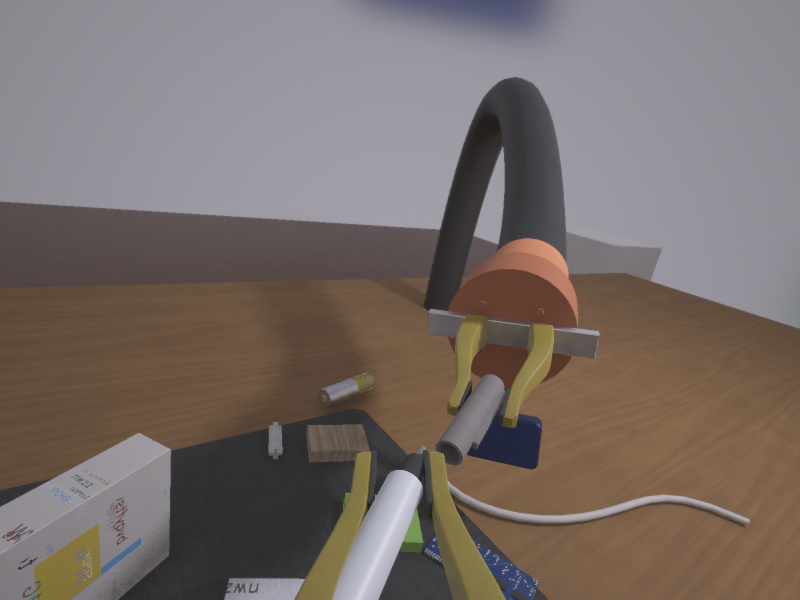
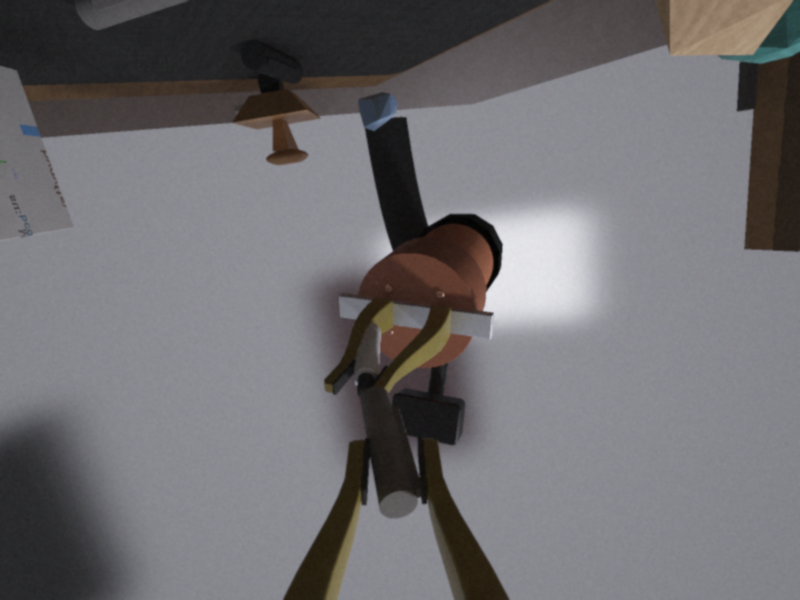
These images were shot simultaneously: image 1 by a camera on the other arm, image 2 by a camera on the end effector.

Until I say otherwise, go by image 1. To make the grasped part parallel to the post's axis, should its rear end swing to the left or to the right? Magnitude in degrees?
8° left

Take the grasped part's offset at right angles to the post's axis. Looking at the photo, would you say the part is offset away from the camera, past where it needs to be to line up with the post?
Yes

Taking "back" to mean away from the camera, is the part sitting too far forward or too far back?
too far back

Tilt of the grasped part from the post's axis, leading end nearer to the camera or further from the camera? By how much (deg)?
7° further

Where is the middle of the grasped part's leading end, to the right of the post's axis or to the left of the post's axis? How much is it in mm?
9.2 mm right

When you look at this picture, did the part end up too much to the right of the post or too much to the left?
right

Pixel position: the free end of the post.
(422, 448)

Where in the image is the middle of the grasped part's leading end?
(448, 453)

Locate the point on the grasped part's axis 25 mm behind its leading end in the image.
(472, 415)

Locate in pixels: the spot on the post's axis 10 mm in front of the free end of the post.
(430, 431)

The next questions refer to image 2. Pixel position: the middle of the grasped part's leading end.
(374, 397)

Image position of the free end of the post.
(363, 401)

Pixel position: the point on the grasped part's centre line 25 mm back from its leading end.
(385, 443)

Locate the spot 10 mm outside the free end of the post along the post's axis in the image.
(362, 415)

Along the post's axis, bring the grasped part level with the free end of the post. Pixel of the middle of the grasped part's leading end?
(375, 376)

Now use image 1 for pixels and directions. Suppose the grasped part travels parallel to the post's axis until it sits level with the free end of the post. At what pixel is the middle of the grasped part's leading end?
(437, 481)

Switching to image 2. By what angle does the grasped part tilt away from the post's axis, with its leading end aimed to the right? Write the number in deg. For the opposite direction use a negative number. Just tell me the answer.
-10

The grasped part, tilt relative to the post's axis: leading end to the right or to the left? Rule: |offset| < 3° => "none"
left

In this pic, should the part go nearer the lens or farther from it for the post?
Farther

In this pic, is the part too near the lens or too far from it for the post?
Too near

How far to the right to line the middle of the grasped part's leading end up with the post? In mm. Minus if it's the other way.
-4.5
